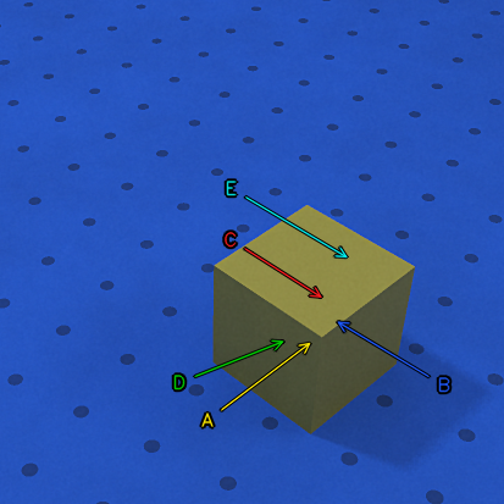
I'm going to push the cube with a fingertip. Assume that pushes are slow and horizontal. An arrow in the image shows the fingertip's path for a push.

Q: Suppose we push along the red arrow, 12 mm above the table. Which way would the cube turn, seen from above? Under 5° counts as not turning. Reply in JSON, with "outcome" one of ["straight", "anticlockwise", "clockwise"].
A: {"outcome": "clockwise"}
